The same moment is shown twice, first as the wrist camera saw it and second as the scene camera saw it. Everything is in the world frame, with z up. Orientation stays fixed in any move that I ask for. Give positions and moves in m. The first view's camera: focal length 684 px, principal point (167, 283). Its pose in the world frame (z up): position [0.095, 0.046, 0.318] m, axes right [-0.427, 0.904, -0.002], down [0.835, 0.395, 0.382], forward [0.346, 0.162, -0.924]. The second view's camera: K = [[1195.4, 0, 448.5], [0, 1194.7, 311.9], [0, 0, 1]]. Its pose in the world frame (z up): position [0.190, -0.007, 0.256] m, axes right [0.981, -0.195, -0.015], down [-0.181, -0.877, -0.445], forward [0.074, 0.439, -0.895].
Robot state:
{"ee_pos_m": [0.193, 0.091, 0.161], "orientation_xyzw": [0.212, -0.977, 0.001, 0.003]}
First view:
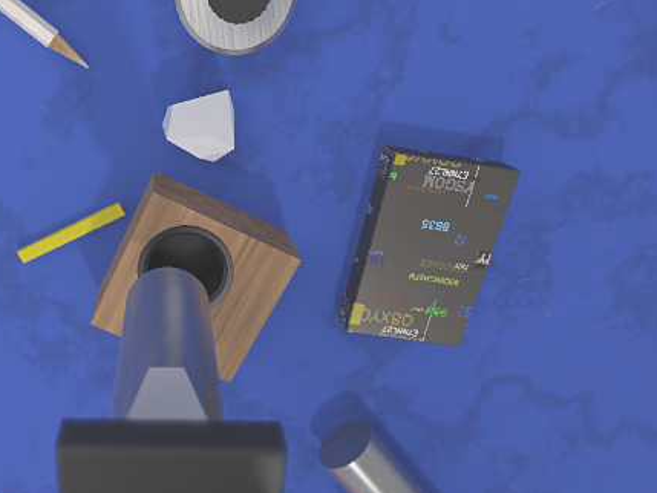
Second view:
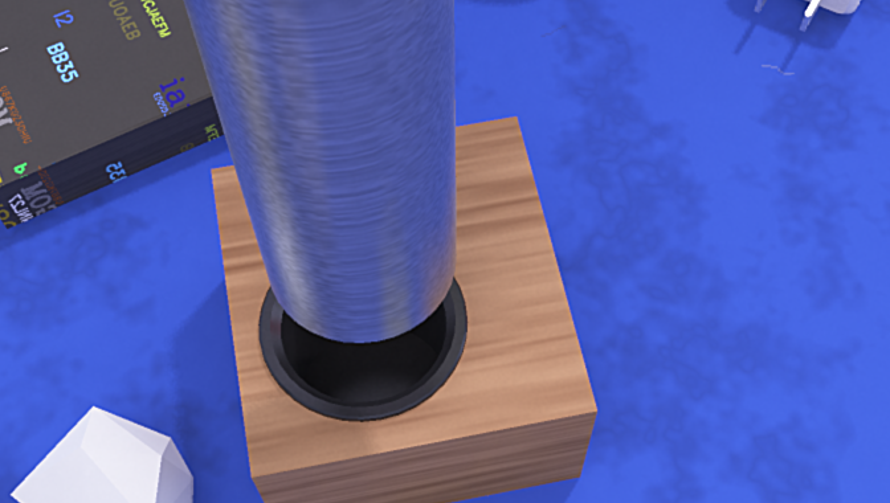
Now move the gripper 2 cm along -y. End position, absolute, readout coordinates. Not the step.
[0.193, 0.071, 0.161]
